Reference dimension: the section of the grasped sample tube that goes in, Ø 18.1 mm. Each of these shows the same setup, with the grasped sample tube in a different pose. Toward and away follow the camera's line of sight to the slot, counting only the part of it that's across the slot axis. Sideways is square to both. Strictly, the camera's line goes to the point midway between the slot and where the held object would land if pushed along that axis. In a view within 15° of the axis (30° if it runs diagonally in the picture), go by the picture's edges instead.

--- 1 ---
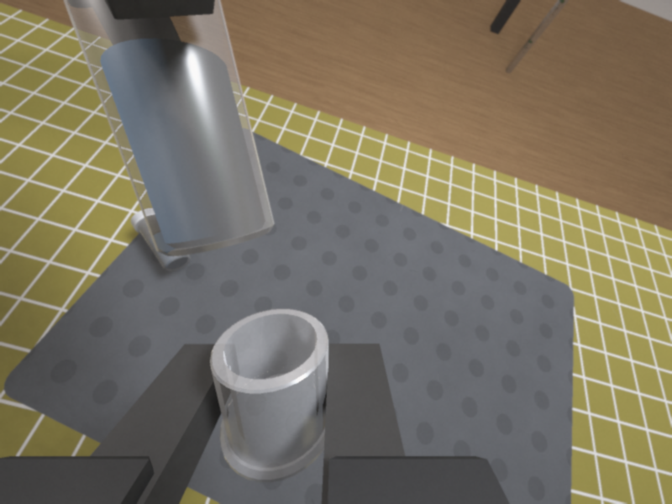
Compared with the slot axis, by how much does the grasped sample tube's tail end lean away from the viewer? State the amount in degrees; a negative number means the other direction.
10
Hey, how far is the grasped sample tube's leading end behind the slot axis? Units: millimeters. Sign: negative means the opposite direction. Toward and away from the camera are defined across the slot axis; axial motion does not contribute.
-1.1
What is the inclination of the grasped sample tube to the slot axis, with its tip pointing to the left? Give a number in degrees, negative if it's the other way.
-7
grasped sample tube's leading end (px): [222, 240]
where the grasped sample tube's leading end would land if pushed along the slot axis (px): [241, 352]

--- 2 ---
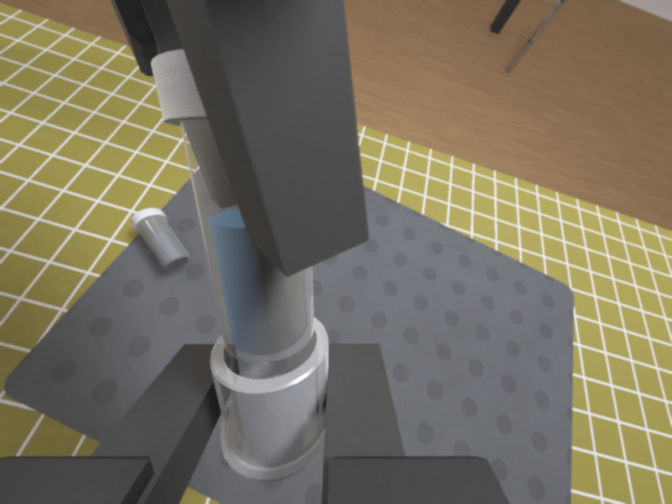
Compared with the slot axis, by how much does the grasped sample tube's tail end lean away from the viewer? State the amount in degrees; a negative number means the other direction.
0
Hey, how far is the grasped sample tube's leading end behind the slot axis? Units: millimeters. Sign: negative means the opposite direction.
-0.5
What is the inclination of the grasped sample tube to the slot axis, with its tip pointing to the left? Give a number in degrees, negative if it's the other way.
0
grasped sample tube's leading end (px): [271, 333]
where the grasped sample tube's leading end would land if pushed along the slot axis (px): [272, 342]

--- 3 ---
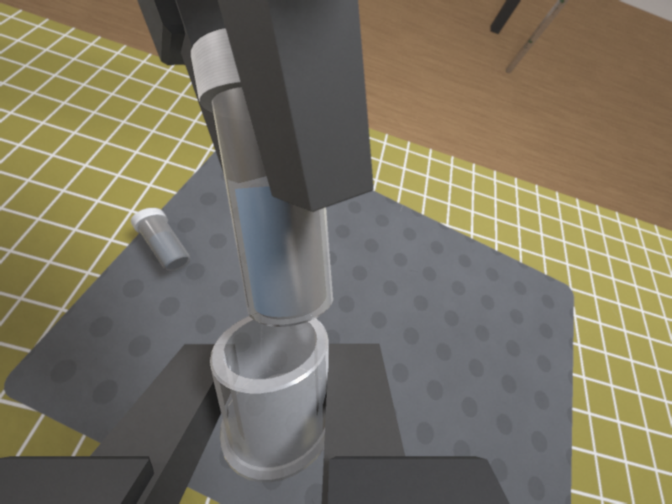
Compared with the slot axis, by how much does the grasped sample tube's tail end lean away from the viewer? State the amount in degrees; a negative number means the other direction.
8
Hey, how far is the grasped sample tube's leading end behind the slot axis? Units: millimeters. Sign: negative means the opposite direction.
1.8
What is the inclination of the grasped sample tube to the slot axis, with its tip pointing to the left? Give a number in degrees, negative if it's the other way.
-2
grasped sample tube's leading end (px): [291, 306]
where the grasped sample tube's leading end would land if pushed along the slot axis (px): [293, 331]

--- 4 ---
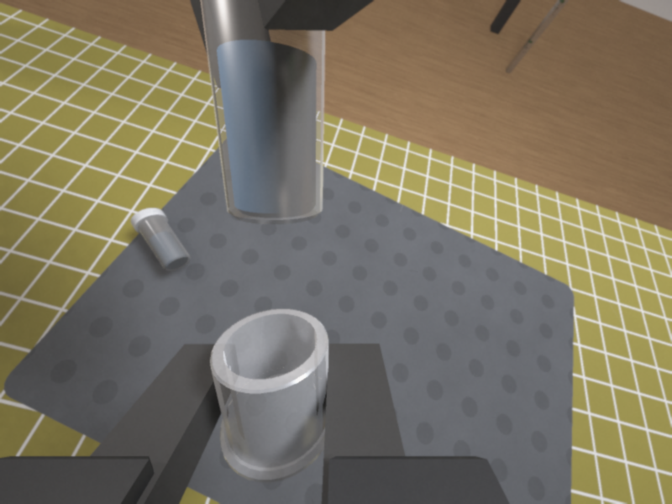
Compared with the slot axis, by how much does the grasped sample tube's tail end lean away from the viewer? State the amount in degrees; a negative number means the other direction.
-1
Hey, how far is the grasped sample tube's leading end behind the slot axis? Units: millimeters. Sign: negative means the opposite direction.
5.1
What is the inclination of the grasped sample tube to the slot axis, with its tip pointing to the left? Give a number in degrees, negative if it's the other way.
2
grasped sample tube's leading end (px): [277, 212]
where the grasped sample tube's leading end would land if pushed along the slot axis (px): [286, 323]

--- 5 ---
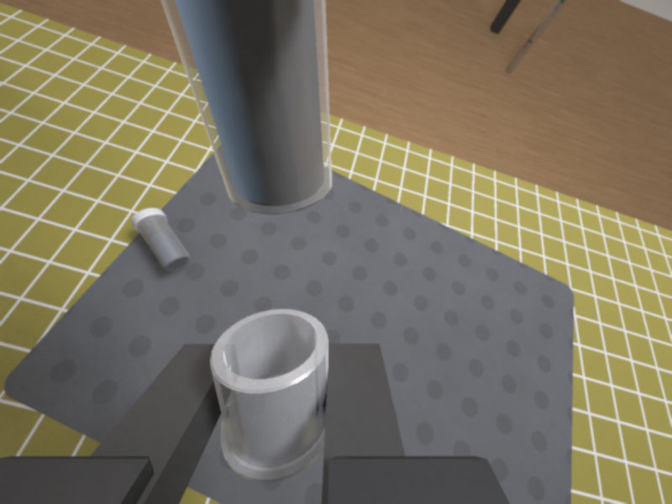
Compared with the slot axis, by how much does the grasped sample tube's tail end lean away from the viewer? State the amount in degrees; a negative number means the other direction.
-19
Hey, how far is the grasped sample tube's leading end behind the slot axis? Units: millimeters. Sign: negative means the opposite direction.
1.8
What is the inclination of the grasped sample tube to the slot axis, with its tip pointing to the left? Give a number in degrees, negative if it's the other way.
-7
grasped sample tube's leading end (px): [282, 189]
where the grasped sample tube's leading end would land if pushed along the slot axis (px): [292, 332]

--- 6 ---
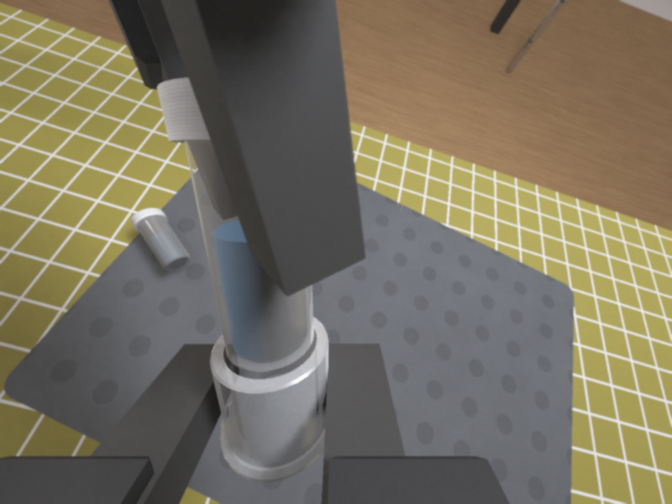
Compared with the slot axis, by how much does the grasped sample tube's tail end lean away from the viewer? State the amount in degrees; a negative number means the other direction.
0
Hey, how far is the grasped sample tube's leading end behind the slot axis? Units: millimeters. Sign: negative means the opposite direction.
0.0
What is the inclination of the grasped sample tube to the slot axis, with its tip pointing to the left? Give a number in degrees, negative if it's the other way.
0
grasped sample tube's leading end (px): [272, 340]
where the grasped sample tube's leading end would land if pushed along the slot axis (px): [272, 341]

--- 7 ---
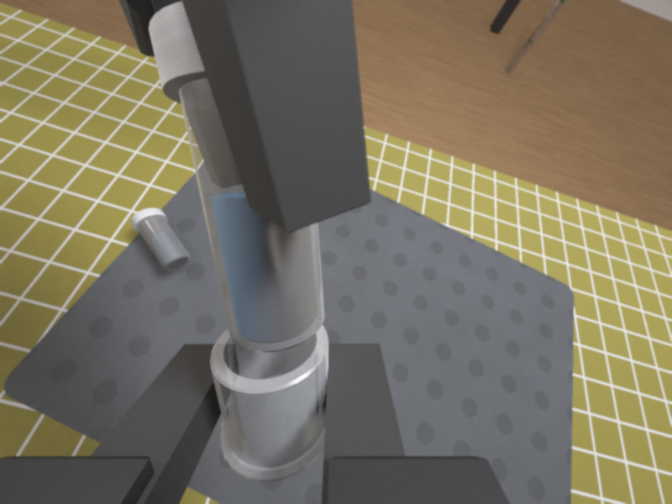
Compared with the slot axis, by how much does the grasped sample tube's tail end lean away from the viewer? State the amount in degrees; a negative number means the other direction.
5
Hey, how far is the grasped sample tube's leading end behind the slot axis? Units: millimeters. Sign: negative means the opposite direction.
-3.1
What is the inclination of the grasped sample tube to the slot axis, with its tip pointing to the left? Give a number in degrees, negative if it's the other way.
-2
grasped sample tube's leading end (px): [279, 323]
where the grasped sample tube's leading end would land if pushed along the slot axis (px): [281, 349]

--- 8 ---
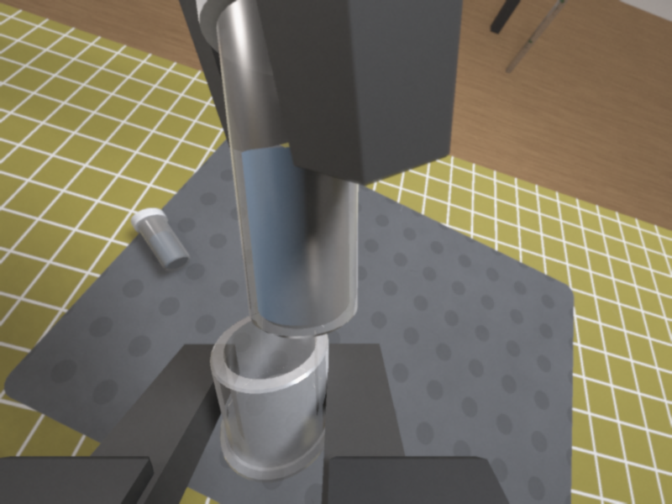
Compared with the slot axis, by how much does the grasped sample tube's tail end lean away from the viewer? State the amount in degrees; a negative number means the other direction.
7
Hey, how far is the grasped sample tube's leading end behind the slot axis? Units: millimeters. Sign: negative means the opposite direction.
-8.5
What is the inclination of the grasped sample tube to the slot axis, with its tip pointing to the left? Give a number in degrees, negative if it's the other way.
0
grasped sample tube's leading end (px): [305, 310]
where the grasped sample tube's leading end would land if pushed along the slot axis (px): [307, 365]
